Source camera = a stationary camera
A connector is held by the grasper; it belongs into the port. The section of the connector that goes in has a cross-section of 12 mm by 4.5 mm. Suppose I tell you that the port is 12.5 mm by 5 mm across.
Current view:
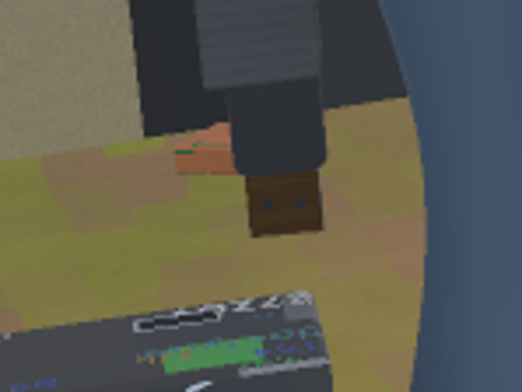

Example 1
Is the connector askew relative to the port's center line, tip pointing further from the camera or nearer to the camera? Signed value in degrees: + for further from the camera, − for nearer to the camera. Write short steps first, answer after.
If it were straight, the connector would be seen about 75° from end-on
It's seen about 64° from end-on
Its tail end leans 75 - 64 = 11° nearer to the camera, so its tip points further from the camera
=> +11

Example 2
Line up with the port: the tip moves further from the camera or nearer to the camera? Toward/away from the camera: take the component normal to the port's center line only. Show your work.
Tip at (287, 229), port at (177, 320)
Gap along the axis ≈ 9.2 mm
Pushed straight in, it lands at (293, 283)
Its miss has a component of 21.0 px further from the camera
Scale that way ≈ 1.77 px/mm
Offset = 21.0 / 1.77 = 11.9 mm
=> nearer

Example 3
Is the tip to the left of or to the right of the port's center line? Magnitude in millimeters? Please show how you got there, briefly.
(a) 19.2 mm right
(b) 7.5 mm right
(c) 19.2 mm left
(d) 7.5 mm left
Tip at (287, 229), port at (177, 320)
Gap along the axis ≈ 9.2 mm
Pushed straight in, it lands at (293, 283)
Its miss has a component of 119.2 px to the right
Scale that way ≈ 6.21 px/mm
Offset = 119.2 / 6.21 = 19.2 mm
=> a

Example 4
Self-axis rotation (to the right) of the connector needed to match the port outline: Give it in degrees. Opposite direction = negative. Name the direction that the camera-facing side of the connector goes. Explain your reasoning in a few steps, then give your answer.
Across its tip, its midline runs from (251, 232) to (323, 225)
Matched to the port, that would run from (251, 234) to (323, 224)
So it's rolled about 6° to the left
=> +6

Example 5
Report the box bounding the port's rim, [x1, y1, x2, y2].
[138, 310, 217, 330]

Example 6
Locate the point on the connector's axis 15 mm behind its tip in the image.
(279, 146)

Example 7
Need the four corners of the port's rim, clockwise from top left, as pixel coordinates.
(138, 321), (215, 310), (217, 319), (138, 330)

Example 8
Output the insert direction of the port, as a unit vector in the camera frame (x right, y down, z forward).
[0.09, 0.99, 0.11]

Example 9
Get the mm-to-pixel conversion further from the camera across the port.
1.8

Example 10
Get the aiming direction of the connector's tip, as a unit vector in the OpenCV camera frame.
[0.06, 0.96, 0.28]
